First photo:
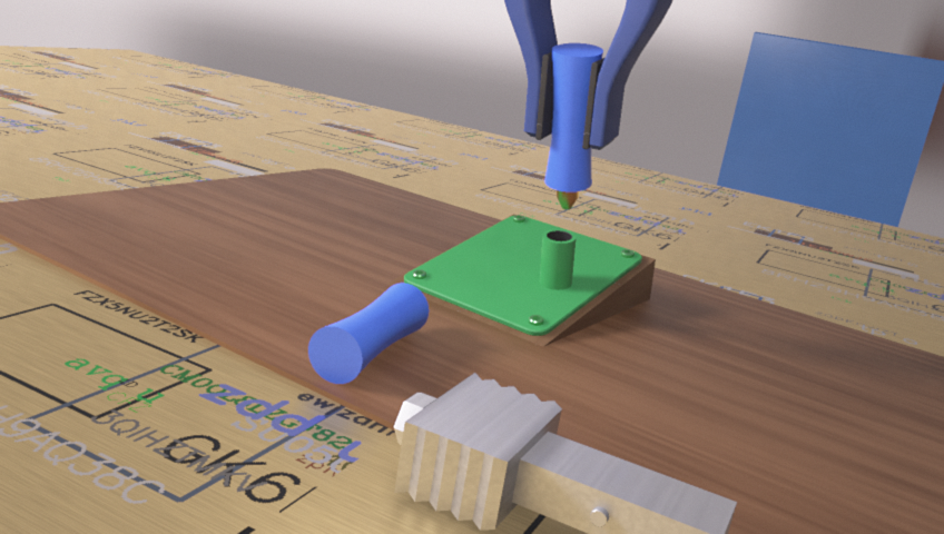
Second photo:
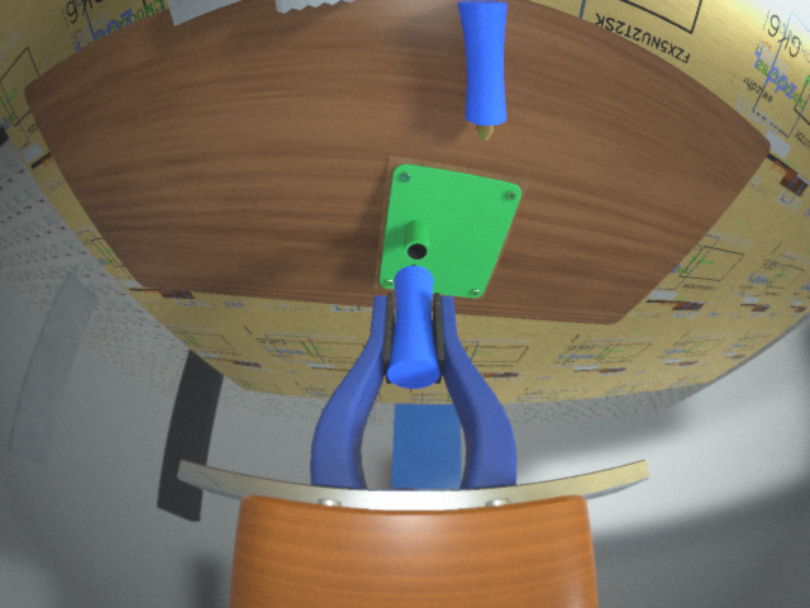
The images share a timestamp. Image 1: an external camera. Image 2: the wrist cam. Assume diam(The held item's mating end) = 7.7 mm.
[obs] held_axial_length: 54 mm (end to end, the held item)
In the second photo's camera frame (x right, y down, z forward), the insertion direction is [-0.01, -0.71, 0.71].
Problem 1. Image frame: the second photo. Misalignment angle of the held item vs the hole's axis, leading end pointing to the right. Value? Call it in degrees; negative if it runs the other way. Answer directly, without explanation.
0.4
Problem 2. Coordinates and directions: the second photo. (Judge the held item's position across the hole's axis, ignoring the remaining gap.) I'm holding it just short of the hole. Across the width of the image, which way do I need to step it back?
To the right.
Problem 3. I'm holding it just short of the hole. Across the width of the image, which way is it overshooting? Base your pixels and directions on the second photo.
To the left.
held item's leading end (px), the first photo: x=566, y=207
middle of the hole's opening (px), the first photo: x=559, y=236
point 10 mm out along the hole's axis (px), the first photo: x=561, y=209
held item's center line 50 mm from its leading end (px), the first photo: x=577, y=61
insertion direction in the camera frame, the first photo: [-0.02, 0.89, 0.46]
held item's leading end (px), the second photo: x=413, y=267
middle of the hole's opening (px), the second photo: x=417, y=251
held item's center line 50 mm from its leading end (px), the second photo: x=413, y=365
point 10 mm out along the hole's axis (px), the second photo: x=417, y=265
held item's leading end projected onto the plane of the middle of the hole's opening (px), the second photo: x=413, y=252
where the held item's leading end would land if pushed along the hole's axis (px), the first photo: x=564, y=236
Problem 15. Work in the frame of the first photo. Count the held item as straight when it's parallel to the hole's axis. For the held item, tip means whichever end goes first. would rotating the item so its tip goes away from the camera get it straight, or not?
no
